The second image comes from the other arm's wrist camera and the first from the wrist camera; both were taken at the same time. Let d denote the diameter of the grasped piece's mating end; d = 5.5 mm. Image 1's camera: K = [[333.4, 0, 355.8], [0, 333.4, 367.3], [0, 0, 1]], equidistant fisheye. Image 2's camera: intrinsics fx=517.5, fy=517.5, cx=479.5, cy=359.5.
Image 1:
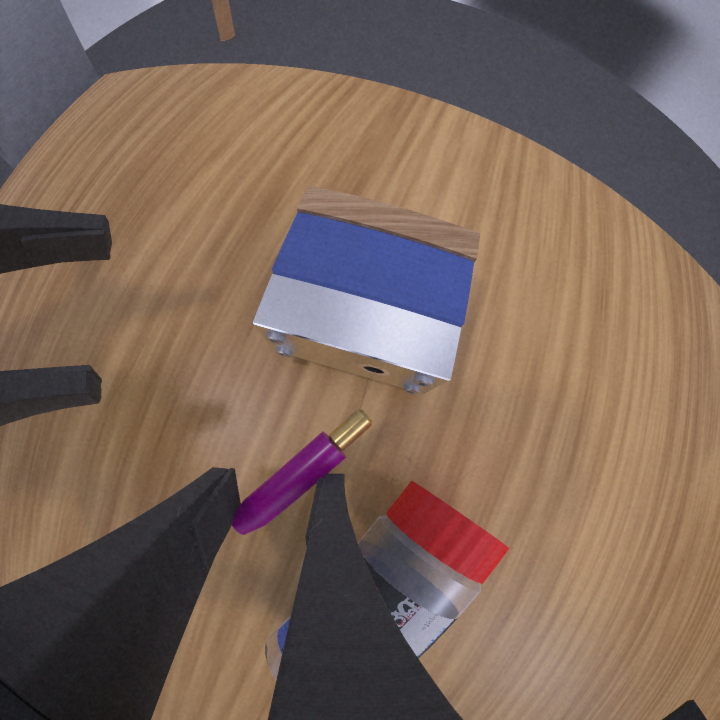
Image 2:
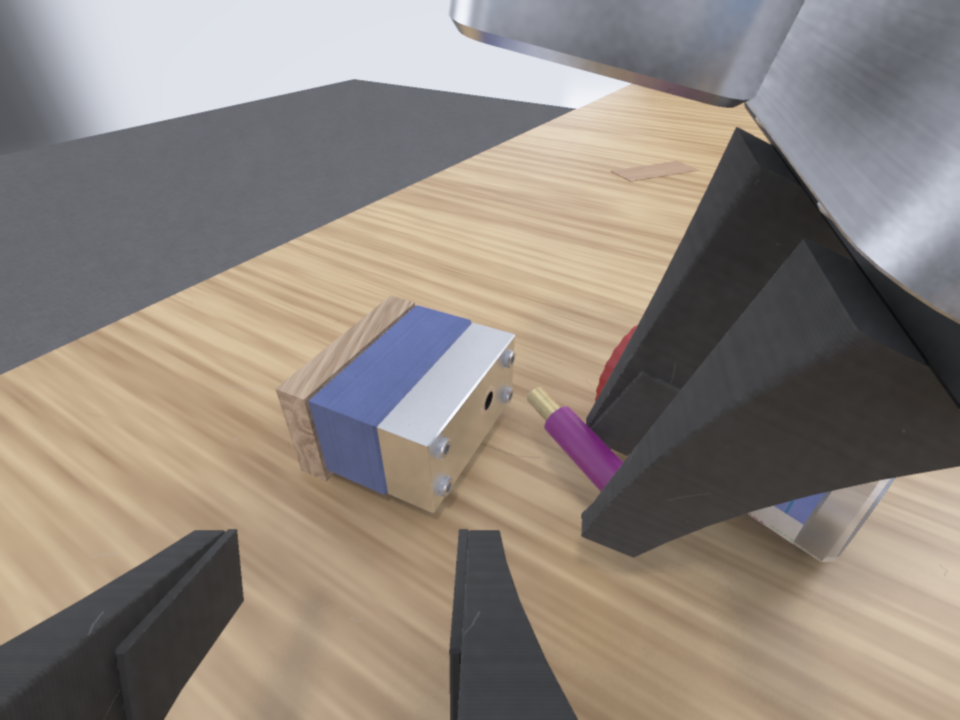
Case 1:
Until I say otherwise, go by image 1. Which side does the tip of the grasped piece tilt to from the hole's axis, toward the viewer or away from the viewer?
toward
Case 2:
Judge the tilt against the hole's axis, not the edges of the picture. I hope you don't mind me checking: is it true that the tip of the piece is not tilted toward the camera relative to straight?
No
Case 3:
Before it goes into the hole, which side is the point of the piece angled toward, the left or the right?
It's angled toward the right.
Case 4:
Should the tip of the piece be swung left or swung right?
It should be swung left.
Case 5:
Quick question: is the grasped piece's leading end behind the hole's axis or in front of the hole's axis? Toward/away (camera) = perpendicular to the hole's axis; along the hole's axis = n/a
in front
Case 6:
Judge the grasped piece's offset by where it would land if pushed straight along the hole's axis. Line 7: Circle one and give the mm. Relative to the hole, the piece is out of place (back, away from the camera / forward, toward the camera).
Forward, toward the camera, 7.2 mm
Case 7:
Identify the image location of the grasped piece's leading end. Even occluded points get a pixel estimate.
(367, 415)
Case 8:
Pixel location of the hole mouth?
(373, 369)
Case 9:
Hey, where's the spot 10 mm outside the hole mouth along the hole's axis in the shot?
(364, 404)
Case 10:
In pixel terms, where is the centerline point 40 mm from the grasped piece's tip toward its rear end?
(253, 514)
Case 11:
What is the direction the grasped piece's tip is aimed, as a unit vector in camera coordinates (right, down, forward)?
[0.74, -0.66, 0.09]
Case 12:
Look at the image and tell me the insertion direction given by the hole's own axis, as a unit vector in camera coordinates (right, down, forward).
[0.27, -0.94, 0.21]
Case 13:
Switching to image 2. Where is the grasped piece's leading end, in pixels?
(533, 393)
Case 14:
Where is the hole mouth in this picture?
(488, 400)
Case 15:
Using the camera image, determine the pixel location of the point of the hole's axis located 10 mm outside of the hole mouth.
(520, 411)
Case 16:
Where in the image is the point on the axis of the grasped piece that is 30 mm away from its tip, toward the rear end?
(605, 470)
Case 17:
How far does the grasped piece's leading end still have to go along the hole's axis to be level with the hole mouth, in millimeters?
13.2 mm
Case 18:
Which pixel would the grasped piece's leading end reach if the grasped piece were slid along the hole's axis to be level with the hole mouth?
(490, 379)
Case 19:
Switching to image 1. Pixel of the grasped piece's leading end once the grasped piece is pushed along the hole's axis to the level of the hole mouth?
(380, 365)
